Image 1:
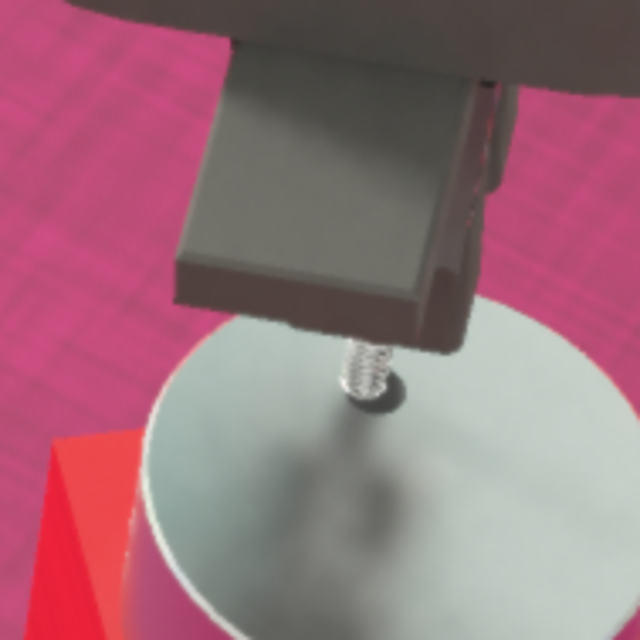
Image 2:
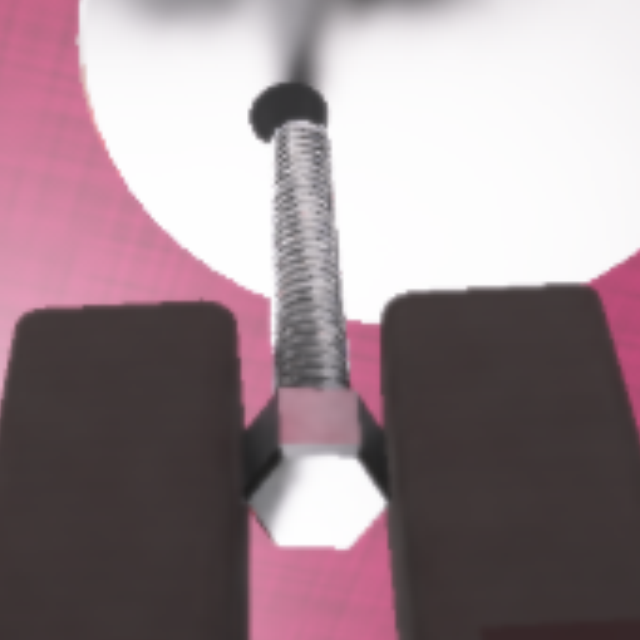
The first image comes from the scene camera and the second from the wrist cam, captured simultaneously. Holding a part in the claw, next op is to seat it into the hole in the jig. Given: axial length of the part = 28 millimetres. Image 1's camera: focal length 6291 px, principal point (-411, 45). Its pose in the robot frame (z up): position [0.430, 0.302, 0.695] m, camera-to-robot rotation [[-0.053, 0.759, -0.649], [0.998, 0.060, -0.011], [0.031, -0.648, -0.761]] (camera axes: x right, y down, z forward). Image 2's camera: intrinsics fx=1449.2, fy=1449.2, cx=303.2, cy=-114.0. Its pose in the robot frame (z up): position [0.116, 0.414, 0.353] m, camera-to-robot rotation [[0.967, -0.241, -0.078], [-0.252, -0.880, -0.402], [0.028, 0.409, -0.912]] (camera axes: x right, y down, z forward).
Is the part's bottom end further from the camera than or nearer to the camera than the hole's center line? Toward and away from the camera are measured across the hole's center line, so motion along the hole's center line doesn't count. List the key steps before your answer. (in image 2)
Image 2: tip at (300, 145), hole at (289, 116)
Image 1: tip at (363, 381), hole at (375, 389)
Let g be the gap along the axis, d the offset away from image 2's camera, and s the offset to the right in image 2
s ≈ 0.7 mm
In image 2 it looks 1.8 mm out along the axis: 0.55 g + 0.84 d - 0.01 s = 1.8
In image 1 it looks -1.1 mm across the axis (right is positive): -1.0 d - 0.03 s = -1.1
Solving: g = 1.6 mm, d = 1.1 mm
Answer: Further

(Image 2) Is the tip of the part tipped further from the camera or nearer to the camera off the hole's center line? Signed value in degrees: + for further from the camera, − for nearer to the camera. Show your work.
Tip at (300, 145)
20 mm back along its center line: (311, 370)
If it were straight, that would be at (311, 370)
The difference has a component of 0.0 px further from the camera
At about 15.3 px/mm, that's 0.0 / 15.3 = 0.0 mm
Its rear end leans asin(0.0 / 20) = 0° that way
Answer: 0

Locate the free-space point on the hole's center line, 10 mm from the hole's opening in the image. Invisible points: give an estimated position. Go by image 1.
(390, 316)

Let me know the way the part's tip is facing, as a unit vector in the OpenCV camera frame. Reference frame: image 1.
[-0.03, 0.65, 0.76]

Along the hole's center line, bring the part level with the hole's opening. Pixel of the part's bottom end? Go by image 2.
(300, 131)

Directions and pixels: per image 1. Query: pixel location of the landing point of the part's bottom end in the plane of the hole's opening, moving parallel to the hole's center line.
(361, 392)
